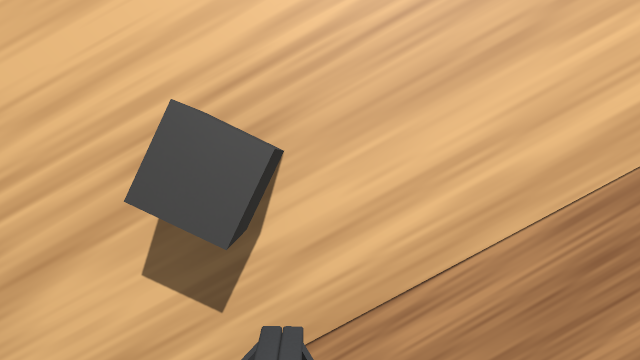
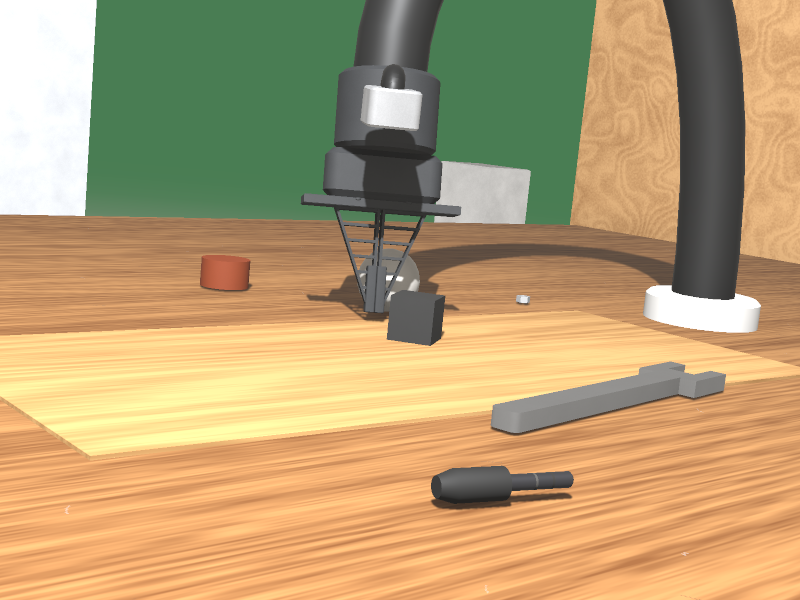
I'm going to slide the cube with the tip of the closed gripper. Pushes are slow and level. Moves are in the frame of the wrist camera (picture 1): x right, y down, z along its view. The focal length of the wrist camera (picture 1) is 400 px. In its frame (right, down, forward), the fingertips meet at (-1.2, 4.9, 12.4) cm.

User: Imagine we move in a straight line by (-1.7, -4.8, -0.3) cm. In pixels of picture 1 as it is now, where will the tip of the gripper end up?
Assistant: (224, 183)

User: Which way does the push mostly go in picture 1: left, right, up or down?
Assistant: up

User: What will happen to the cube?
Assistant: It slides along with almost no turn.
